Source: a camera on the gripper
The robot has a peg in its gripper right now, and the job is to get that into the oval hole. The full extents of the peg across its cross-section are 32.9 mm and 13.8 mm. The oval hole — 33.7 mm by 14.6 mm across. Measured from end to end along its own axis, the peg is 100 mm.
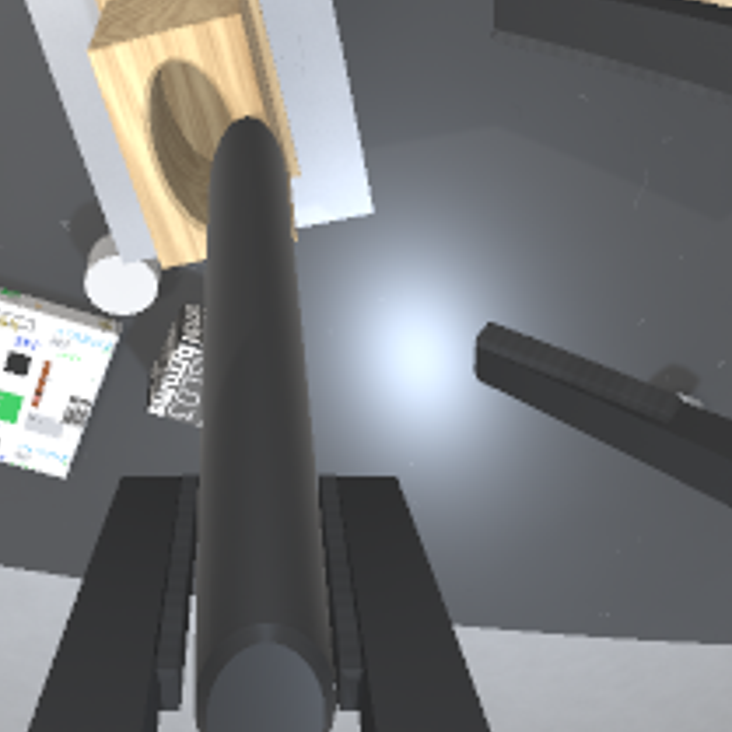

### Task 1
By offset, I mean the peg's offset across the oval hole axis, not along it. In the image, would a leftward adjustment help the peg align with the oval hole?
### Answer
Yes
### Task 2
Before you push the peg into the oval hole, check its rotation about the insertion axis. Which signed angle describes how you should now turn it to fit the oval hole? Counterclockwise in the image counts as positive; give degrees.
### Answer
+13°
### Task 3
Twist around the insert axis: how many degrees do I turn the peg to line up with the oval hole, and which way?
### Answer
13°, counterclockwise
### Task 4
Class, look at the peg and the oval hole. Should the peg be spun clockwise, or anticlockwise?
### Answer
anticlockwise
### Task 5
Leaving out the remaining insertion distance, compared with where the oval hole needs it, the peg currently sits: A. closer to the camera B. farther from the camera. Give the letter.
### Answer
B
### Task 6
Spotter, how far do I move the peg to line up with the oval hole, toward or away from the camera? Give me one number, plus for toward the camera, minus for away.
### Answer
+8 mm
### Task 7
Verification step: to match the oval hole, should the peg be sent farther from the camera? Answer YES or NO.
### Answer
NO
